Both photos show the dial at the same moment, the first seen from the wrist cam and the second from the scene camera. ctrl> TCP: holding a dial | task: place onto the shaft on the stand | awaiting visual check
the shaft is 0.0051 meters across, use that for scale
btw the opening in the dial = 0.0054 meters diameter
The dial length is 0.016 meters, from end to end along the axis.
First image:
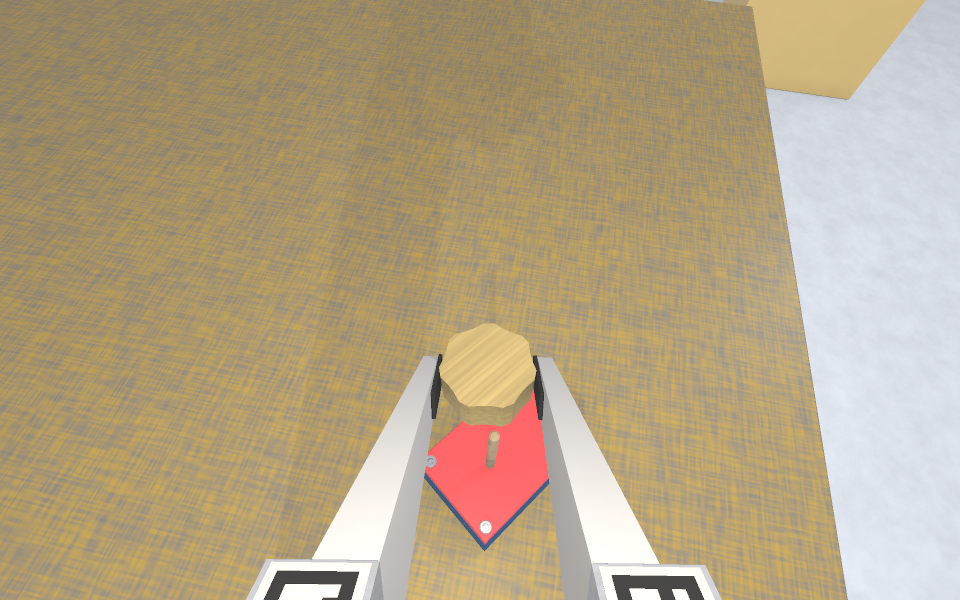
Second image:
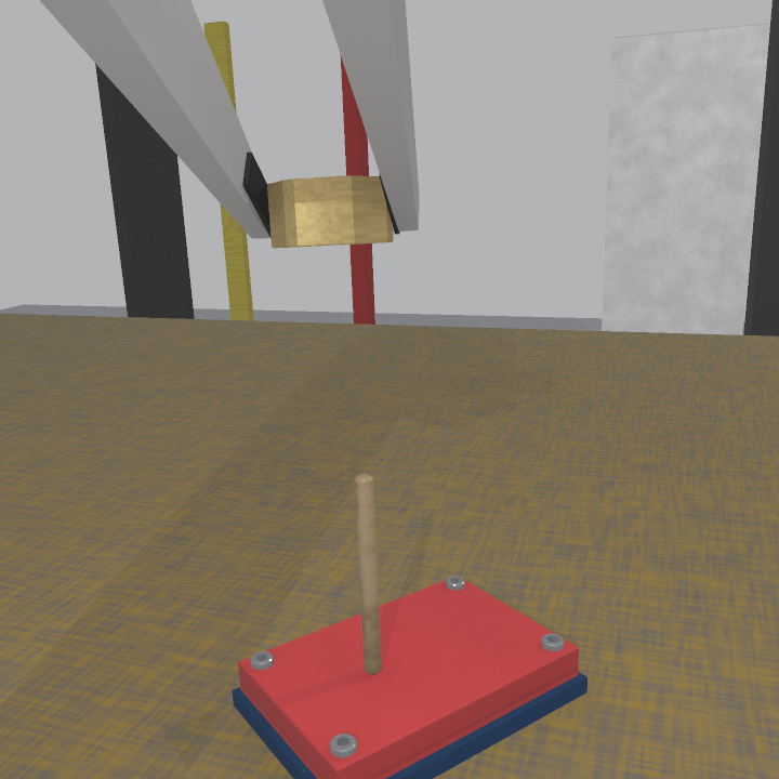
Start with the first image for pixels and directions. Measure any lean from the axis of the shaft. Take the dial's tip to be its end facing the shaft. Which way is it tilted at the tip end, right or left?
right

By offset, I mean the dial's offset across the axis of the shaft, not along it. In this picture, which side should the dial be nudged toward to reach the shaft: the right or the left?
It should be nudged toward the right.

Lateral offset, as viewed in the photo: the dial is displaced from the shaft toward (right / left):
Left

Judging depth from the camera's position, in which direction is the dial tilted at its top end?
Away from the camera's position
